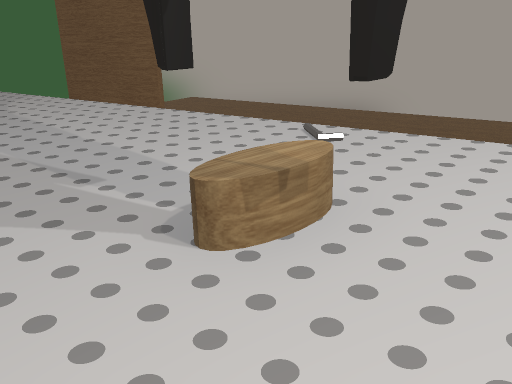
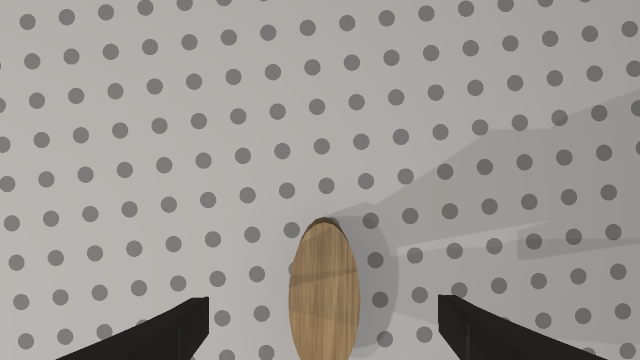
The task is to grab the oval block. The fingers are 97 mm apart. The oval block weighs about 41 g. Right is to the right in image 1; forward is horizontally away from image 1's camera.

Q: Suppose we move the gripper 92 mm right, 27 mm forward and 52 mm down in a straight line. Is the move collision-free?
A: Yes
